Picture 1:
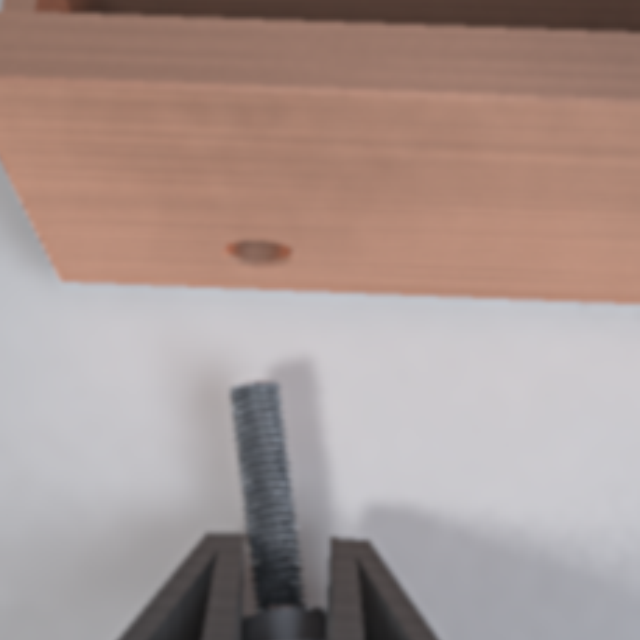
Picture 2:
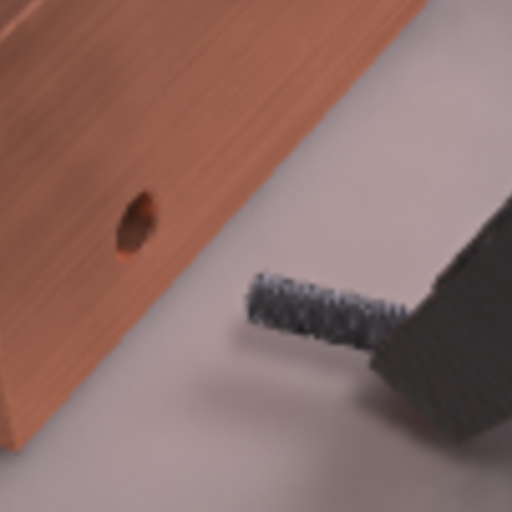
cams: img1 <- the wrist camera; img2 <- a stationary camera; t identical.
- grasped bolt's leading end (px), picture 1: (254, 387)
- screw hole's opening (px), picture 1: (258, 254)
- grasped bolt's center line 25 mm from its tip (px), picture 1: (281, 613)
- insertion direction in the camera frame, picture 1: [0.04, -0.95, 0.29]
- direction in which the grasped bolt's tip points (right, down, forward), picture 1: [-0.12, -0.95, 0.29]
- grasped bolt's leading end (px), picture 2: (255, 297)
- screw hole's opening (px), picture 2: (138, 226)
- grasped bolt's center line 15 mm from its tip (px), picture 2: (385, 328)
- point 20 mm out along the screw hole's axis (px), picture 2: (297, 286)
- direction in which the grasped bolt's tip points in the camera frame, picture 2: [-0.96, -0.22, 0.17]
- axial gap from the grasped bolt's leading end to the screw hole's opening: 14.2 mm
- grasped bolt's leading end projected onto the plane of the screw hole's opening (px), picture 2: (144, 255)
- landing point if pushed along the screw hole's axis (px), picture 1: (260, 267)
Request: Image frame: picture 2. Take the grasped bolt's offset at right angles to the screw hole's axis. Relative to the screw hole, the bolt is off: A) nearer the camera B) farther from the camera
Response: B
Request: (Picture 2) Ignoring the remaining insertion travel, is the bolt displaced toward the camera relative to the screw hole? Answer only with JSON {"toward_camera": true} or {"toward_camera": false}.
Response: {"toward_camera": false}
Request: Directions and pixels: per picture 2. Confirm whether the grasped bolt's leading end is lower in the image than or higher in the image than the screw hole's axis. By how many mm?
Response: lower, 2.7 mm
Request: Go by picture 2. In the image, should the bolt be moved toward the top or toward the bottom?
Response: Top
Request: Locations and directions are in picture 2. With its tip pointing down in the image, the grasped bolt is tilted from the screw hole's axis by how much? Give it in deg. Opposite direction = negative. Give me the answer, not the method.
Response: 7
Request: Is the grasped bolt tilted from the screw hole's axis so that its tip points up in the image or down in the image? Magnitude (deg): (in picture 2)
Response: down, 7°
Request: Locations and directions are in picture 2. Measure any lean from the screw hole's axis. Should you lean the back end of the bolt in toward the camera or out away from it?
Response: toward
